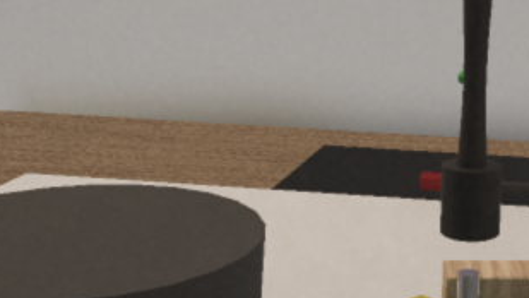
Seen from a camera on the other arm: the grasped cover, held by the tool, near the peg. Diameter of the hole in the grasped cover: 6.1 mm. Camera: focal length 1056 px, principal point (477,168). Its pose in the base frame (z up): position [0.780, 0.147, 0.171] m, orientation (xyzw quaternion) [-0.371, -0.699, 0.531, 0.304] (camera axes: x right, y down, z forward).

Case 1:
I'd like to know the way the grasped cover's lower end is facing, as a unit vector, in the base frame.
[0.00, 0.00, -1.00]
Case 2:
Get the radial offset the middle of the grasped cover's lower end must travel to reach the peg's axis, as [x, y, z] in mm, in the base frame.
[-0.1, 0.0, 0.0]
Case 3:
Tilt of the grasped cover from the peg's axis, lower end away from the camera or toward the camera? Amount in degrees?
0°
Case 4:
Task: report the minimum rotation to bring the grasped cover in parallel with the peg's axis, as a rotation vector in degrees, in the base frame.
[0, 0, 0]
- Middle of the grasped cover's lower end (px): (469,232)
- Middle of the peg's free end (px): (468,272)
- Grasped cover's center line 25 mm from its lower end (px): (473,138)
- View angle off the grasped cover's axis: 72°
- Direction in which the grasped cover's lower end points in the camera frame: [-0.03, 0.97, 0.25]
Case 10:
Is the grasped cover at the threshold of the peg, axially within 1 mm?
No
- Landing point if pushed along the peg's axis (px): (468,272)
